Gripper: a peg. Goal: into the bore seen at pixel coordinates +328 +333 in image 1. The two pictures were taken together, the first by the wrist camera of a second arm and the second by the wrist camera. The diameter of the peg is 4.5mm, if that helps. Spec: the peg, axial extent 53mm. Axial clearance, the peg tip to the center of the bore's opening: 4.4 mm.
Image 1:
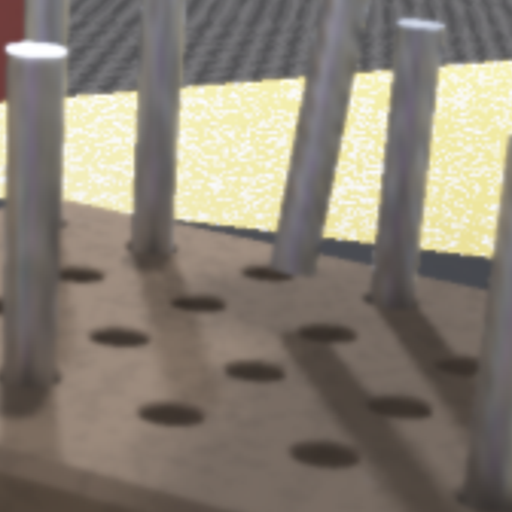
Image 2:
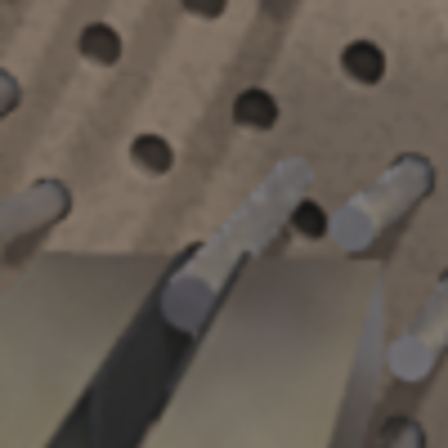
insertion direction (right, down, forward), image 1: [-0.08, 0.91, 0.42]
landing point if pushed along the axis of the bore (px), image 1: (289, 314)
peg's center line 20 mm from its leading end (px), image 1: (333, 57)
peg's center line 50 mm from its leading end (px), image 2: (198, 292)
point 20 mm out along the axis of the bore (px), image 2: (249, 263)
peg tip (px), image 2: (293, 176)
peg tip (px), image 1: (292, 270)
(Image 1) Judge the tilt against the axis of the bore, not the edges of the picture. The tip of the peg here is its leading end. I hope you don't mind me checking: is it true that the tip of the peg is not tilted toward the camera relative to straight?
No
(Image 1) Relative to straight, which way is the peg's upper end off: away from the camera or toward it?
Its upper end is off away from the camera.
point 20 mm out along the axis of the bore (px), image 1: (347, 119)
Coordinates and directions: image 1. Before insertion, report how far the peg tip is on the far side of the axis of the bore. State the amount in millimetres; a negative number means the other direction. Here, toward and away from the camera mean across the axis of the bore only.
4.9
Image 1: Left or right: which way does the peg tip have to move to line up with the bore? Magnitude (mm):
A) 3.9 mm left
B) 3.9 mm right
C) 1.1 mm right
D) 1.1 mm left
B
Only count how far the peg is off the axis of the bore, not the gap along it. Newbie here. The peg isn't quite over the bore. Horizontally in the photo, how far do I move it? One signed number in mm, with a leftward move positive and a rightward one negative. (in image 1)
-3.9 mm
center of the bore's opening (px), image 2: (304, 222)
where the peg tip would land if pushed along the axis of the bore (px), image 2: (304, 169)
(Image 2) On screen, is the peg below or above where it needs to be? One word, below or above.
above
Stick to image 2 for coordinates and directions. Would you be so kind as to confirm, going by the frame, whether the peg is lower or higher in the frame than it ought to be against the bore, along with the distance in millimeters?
Higher, 6.3 mm
